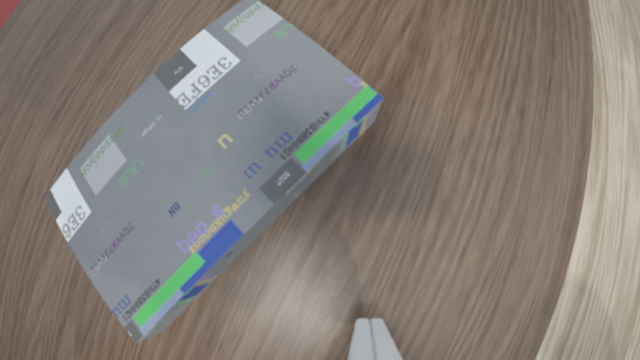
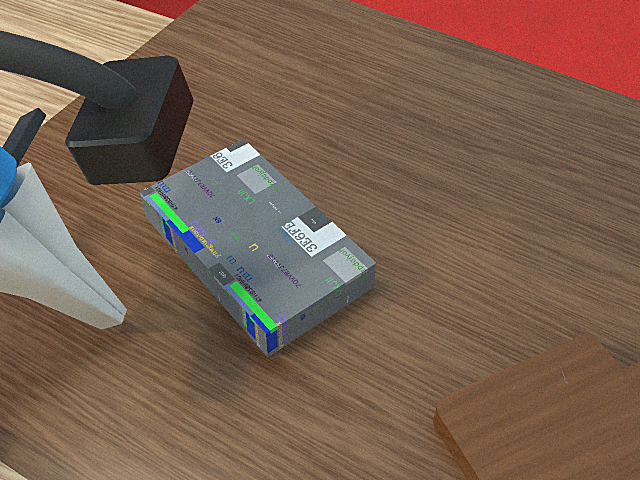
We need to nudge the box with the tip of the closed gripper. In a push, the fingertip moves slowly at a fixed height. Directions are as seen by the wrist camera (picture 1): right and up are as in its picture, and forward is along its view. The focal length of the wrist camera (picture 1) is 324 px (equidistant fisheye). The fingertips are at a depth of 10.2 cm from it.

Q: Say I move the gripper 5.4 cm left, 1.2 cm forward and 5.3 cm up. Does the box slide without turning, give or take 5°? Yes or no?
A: Yes

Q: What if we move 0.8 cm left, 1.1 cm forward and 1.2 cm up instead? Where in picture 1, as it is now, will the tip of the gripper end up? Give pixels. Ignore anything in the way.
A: (342, 291)

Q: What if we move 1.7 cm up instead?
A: (368, 285)
